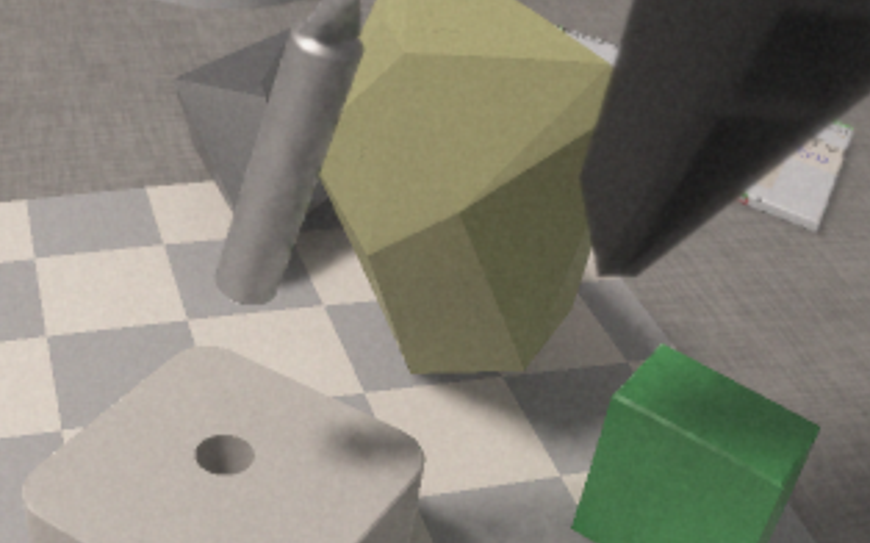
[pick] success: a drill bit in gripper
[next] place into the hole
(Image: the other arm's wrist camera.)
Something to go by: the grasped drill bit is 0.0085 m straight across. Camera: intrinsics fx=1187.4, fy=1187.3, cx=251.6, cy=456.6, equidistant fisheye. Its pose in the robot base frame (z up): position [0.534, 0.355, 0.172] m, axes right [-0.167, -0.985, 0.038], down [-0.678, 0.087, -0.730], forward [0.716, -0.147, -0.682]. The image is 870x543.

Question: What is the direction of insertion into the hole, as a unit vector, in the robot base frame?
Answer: [0.00, 0.00, -1.00]

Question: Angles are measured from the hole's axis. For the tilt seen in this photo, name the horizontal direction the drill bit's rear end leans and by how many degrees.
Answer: Right, 12°

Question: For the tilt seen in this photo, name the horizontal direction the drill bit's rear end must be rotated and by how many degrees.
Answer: Left, 12°

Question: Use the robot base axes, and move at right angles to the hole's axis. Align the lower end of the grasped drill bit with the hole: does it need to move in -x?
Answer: no

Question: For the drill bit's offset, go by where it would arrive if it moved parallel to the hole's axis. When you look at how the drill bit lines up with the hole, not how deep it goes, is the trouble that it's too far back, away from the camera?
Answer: No

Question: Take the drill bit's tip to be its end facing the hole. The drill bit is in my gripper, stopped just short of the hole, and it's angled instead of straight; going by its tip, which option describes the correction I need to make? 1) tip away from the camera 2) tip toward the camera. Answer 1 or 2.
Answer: 2

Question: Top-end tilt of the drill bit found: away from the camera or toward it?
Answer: The top end is tilted 7° toward the camera.

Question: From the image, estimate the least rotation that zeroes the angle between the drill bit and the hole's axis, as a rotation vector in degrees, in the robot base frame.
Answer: [-11, 9, 0]
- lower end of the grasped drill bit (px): (244, 287)
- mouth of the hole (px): (224, 454)
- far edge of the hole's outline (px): (225, 434)
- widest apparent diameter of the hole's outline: 60 px
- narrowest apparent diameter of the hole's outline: 40 px
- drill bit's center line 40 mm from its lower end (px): (330, 32)
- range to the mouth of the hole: 18.0 cm
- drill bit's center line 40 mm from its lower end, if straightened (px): (256, 3)
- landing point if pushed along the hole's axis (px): (237, 466)
